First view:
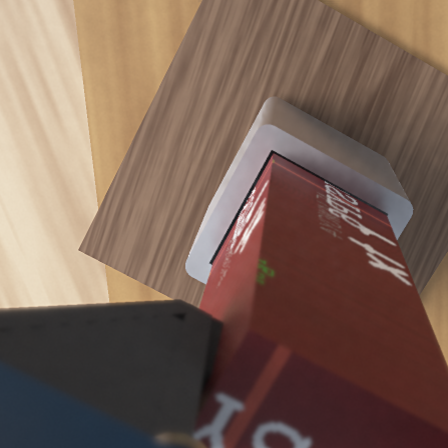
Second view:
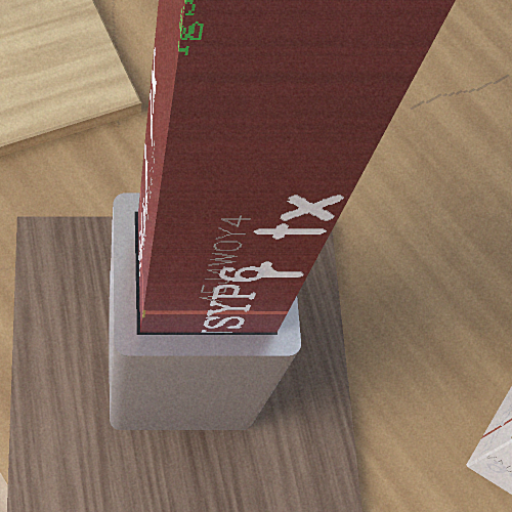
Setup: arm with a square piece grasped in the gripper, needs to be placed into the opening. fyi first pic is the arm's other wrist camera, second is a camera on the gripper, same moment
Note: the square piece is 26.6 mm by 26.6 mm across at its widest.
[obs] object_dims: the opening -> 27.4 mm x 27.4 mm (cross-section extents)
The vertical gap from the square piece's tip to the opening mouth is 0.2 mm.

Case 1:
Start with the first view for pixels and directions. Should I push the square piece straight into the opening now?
Yes. It's lined up and straight, so slide it straight in.
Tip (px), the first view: (298, 239)
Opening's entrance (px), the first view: (297, 238)
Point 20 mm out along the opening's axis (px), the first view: (297, 266)
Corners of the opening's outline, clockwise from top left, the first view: (271, 149), (388, 214), (322, 322), (209, 263)
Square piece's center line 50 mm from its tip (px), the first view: (299, 323)
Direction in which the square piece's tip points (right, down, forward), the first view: [0.02, -0.32, 0.95]
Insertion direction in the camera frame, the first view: [0.02, -0.32, 0.95]
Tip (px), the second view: (205, 271)
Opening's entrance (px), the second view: (204, 271)
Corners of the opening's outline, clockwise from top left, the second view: (134, 211), (267, 211), (277, 334), (136, 334)
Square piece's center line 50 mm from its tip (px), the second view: (251, 107)
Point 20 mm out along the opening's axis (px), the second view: (218, 218)
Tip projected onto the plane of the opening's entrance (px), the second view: (205, 271)
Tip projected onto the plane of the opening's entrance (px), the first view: (298, 239)
